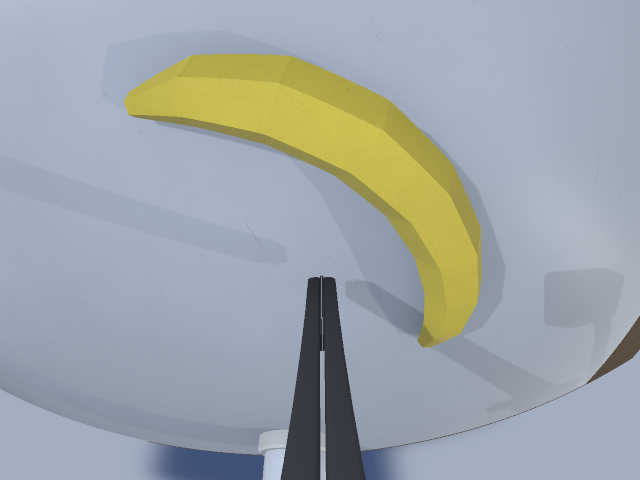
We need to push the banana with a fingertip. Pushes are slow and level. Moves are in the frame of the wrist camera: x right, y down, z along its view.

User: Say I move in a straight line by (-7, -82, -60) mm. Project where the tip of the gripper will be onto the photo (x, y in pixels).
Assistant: (295, 1)

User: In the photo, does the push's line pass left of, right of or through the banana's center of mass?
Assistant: Left of it

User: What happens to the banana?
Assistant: It slides, and turns clockwise by about 25° (seen from above).

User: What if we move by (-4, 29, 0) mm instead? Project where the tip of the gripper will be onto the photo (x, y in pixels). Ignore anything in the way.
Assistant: (313, 352)

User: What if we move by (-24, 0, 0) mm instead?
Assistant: (264, 284)

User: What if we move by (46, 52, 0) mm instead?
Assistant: (420, 391)

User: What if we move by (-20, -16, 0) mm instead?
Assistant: (272, 245)
